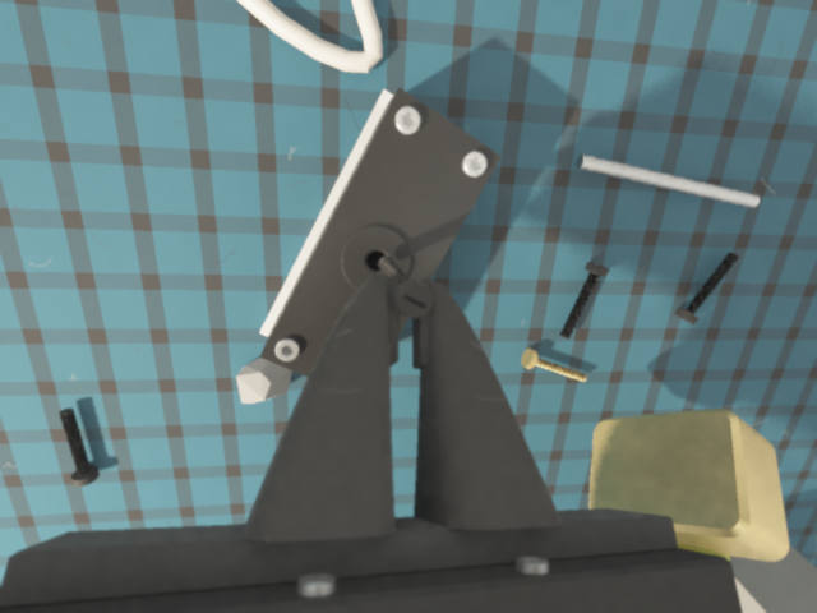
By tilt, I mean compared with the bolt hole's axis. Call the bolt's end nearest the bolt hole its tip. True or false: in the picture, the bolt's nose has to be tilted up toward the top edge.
False
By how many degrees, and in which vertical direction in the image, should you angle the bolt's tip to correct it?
6° down
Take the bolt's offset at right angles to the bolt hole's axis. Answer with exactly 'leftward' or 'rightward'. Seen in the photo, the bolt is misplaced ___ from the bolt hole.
rightward
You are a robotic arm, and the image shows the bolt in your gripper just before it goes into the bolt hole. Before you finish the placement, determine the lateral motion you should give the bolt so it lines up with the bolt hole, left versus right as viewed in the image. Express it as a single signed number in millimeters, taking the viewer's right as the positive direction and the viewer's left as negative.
-2.0 mm
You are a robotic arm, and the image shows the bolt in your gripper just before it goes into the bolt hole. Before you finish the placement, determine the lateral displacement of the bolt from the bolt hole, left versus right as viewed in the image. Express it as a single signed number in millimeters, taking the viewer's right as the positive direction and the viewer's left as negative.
+2.0 mm
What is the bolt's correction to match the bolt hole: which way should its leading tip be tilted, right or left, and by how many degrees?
Right, 5 degrees
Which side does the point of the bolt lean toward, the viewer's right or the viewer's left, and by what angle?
The viewer's left, 5°
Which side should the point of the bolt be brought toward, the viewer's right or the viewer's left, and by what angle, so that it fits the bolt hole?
The viewer's right, 5°
